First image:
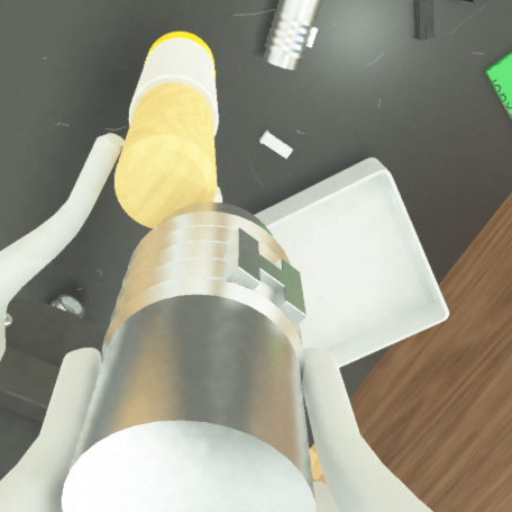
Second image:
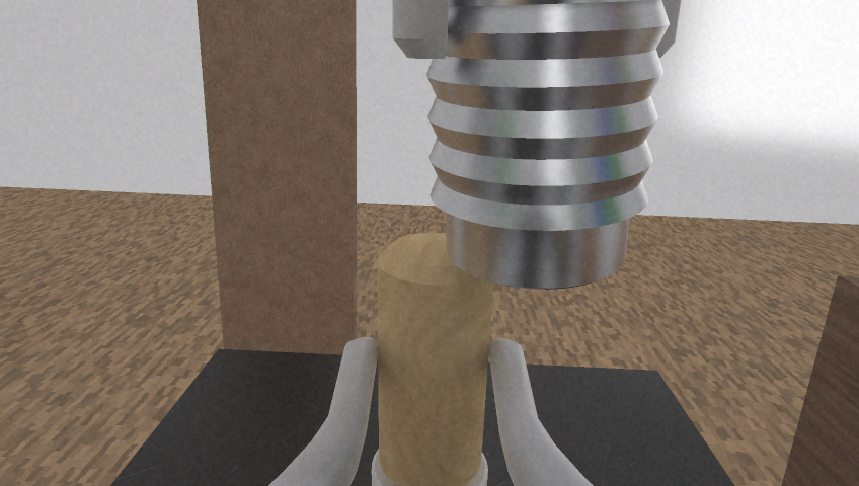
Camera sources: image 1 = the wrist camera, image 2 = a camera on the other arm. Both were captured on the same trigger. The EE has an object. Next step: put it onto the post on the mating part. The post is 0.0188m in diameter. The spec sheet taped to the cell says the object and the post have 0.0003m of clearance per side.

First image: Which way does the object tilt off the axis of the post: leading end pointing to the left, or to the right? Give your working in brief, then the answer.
Leading end at (212, 263)
50 mm back along its center line: (192, 473)
If it were straight, that would be at (219, 473)
The difference has a component of 27.1 px to the left
At about 8.6 px/mm, that's 27.1 / 8.6 = 3.2 mm
Its back end leans asin(3.2 / 50) = 4° that way, so its leading end points to the right
=> Right

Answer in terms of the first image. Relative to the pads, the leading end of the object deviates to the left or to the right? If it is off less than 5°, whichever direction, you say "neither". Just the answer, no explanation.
neither

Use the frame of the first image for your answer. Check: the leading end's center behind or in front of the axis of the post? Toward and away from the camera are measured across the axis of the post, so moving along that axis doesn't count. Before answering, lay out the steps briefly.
The first image: leading end at (212, 263), post at (165, 188)
The second image: leading end at (533, 250), post at (436, 248)
Let g be the gap along the axis, d the offset away from the first image's camera, and s the offset to the right in the first image
s ≈ 9.0 mm
In the first image it looks 12.6 mm out along the axis: 0.38 g + 0.92 d - 0.09 s = 12.6
In the second image it looks 0.2 mm out along the axis: 0.93 g - 0.33 d + 0.16 s = 0.2
Solving: g = 3.3 mm, d = 13.2 mm
=> Behind
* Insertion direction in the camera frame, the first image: [0.00, -0.46, 0.89]
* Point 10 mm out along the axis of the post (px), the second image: (438, 187)
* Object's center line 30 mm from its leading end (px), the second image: (542, 27)
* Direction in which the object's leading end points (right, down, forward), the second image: [0.03, 0.92, 0.39]
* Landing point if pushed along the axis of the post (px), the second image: (531, 270)
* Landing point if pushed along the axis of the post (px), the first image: (211, 255)
